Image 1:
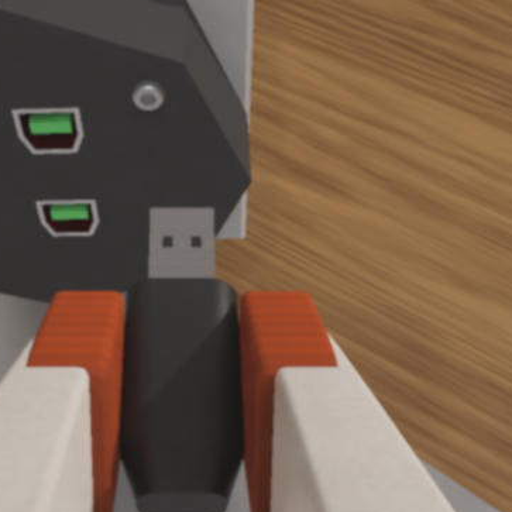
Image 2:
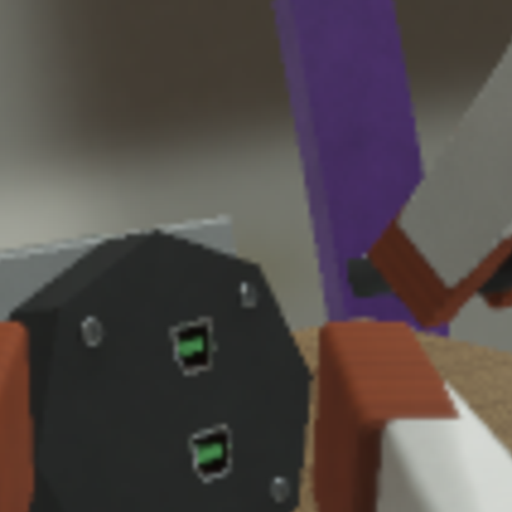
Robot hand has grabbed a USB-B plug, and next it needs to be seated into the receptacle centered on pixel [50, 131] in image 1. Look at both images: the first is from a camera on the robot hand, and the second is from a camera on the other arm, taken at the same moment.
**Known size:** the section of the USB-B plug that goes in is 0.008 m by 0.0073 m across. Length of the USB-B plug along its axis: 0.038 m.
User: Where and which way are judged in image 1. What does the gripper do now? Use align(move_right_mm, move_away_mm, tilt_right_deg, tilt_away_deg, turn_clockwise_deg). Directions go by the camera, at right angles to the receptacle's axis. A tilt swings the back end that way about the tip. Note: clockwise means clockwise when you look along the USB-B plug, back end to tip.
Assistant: align(-19.7, 11.3, 0, 0, -2)
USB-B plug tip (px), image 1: (181, 225)
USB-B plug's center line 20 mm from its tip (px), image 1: (181, 356)
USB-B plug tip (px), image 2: (360, 277)
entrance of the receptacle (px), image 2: (194, 346)
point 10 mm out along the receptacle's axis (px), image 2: (229, 344)
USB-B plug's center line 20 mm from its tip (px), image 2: (445, 267)
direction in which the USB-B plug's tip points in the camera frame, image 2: [-0.65, 0.07, 0.75]
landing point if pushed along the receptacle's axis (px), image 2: (261, 287)
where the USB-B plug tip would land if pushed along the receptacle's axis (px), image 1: (181, 87)
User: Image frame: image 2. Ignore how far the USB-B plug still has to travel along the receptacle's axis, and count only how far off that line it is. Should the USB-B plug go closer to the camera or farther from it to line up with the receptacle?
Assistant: Closer
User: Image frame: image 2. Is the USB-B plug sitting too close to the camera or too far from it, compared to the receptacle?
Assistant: Too far
